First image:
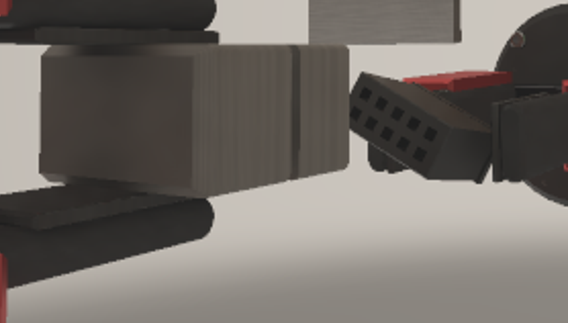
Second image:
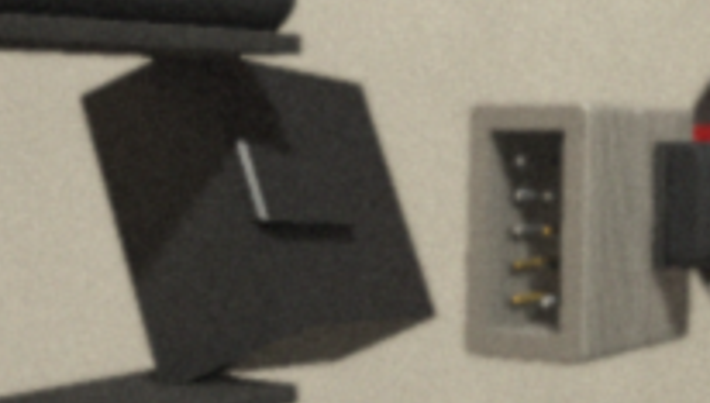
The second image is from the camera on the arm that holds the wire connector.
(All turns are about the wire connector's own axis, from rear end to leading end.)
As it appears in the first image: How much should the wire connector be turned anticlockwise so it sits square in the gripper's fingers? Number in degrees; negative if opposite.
24
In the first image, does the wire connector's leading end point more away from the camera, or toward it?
Toward
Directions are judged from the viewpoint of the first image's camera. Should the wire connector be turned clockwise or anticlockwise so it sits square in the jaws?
Anticlockwise
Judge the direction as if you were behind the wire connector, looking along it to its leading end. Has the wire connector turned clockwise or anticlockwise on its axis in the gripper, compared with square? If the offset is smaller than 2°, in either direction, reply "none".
Anticlockwise
